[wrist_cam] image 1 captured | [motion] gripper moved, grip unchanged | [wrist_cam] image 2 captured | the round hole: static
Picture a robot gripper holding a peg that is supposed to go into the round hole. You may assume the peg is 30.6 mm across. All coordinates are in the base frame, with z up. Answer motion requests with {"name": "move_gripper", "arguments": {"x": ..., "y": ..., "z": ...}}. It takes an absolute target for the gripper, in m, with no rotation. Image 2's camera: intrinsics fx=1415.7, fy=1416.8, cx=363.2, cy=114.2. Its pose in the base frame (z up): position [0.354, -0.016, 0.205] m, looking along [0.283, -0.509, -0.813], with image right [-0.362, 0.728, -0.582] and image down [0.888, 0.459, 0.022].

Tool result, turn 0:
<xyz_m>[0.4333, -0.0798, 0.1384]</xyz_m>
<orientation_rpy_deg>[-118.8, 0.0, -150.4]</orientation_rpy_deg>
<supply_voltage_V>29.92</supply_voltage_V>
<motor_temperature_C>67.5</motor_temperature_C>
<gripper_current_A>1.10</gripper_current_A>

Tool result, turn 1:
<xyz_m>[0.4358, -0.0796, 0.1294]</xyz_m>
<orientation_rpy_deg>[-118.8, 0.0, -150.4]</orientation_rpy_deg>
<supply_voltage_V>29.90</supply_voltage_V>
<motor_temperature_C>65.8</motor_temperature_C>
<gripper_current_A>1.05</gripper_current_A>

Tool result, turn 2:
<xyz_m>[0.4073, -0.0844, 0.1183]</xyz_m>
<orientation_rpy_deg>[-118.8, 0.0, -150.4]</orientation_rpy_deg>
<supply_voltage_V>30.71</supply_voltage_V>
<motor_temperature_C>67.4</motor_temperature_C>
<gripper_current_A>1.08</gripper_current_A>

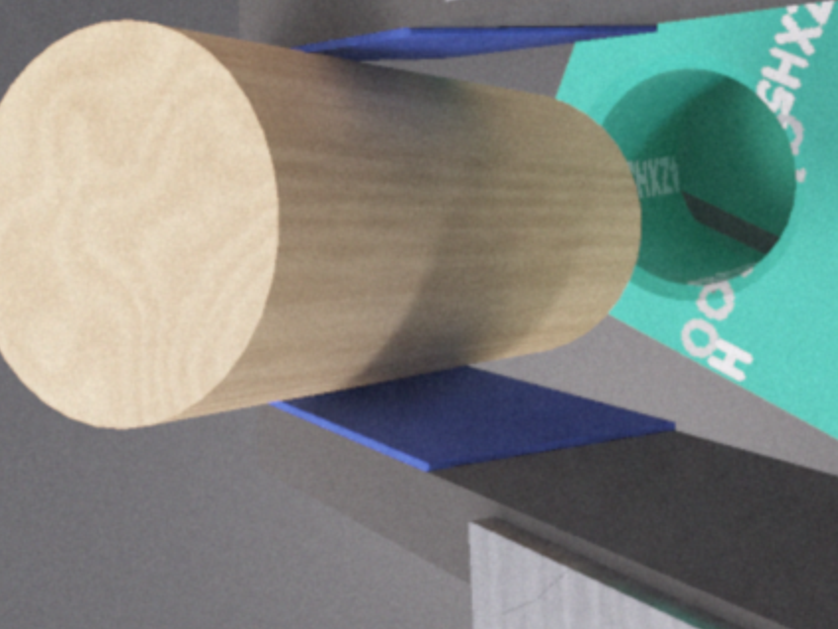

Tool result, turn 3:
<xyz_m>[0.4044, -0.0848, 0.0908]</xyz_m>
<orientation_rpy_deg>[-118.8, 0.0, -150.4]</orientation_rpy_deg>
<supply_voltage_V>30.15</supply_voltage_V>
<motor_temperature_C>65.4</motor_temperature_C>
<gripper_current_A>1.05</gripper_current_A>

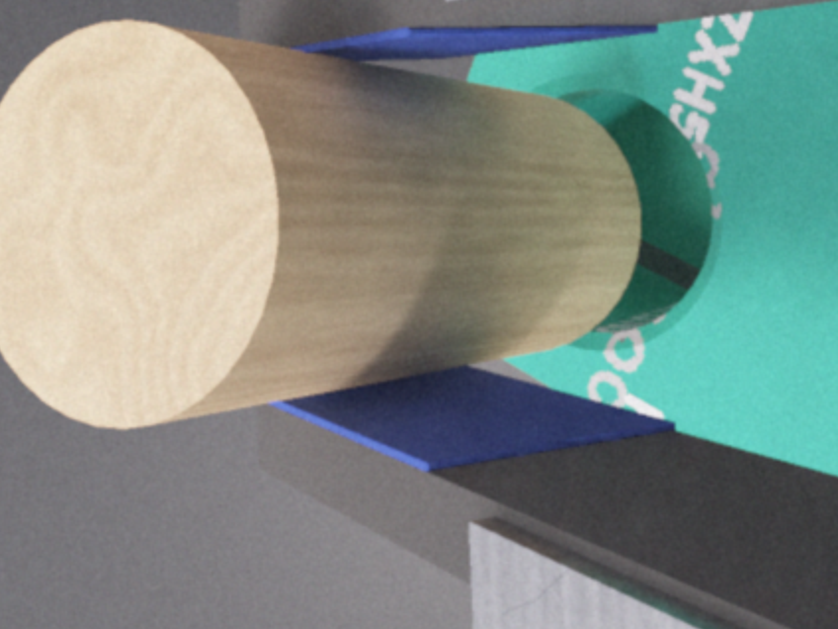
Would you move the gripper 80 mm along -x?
{"name": "move_gripper", "arguments": {"x": 0.3244, "y": -0.0848, "z": 0.0908}}
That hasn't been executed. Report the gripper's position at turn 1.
[0.4358, -0.0796, 0.1294]
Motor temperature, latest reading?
65.4 C
